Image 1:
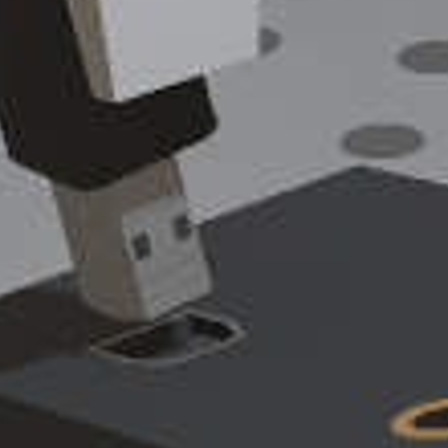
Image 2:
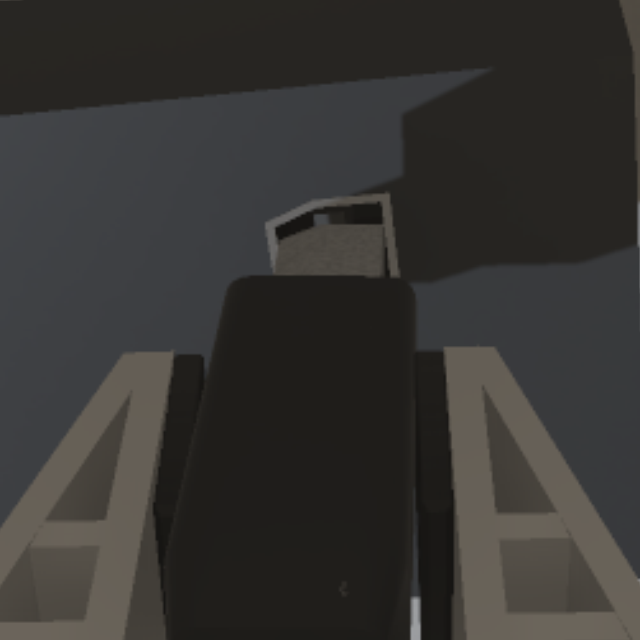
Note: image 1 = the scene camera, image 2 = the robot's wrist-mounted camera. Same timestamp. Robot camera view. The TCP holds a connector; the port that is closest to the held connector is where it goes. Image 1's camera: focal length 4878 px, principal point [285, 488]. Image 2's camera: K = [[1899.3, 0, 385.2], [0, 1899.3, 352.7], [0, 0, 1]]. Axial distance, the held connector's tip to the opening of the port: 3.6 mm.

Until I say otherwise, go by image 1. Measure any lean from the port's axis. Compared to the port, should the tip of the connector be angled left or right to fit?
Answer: Left.
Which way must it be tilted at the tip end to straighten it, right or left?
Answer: left
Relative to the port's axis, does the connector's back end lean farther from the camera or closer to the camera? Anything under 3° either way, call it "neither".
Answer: Closer
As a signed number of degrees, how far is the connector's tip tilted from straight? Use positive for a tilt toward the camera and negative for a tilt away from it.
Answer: -5°
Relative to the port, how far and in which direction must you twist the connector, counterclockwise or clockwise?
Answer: Twist it 5° counterclockwise.
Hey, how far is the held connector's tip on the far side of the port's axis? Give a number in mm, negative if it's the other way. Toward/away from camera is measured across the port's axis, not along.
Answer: -0.4
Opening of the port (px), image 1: [173, 340]
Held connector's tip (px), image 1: [156, 296]
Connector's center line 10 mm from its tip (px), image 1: [121, 172]
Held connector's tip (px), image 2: [332, 274]
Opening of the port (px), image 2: [333, 256]
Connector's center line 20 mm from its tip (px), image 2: [315, 417]
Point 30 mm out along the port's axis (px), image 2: [329, 527]
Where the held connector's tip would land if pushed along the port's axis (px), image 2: [333, 247]
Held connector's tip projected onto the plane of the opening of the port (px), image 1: [164, 343]
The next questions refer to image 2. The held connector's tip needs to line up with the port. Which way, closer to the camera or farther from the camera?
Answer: Farther
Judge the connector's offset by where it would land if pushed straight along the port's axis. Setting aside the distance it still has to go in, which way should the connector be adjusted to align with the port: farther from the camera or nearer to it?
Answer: Farther
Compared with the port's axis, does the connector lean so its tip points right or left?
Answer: Right
